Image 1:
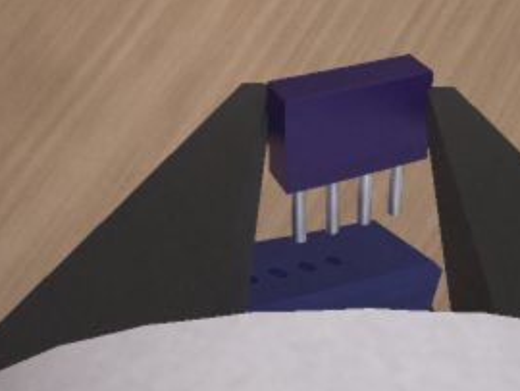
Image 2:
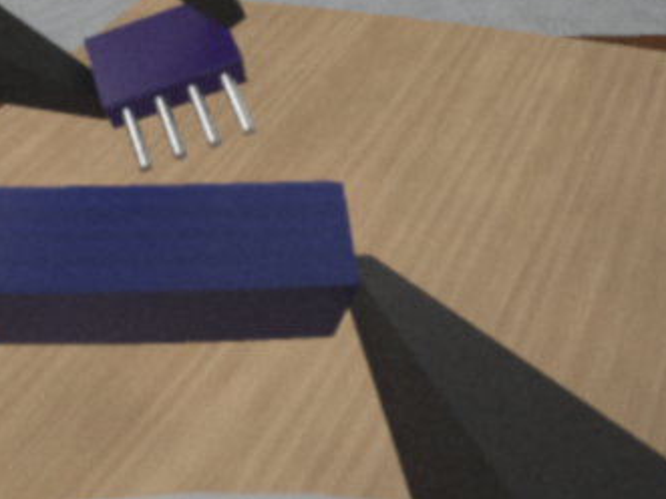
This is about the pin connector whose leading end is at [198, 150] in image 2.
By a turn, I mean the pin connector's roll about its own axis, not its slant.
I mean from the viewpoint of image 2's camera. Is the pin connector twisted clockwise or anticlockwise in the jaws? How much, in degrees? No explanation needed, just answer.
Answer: 27° clockwise
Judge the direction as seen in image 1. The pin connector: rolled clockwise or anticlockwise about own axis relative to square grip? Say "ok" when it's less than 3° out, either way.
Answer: Anticlockwise
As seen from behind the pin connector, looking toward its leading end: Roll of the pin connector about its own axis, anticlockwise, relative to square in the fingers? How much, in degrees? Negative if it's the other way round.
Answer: 27
